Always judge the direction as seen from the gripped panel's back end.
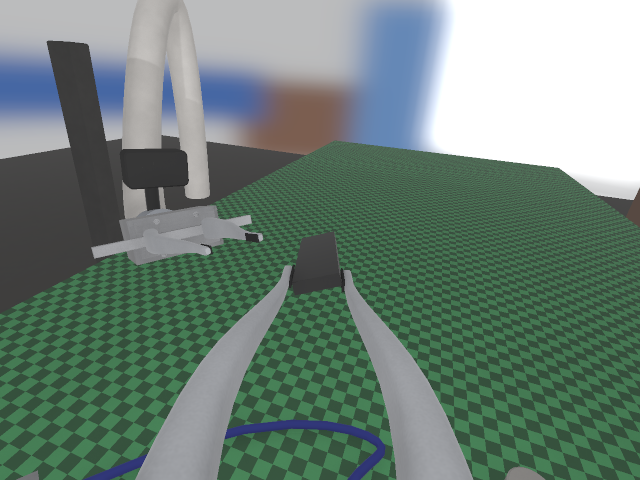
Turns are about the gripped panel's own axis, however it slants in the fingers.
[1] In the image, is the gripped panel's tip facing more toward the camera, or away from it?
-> away
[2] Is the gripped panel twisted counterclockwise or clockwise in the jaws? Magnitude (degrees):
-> counterclockwise, 17°
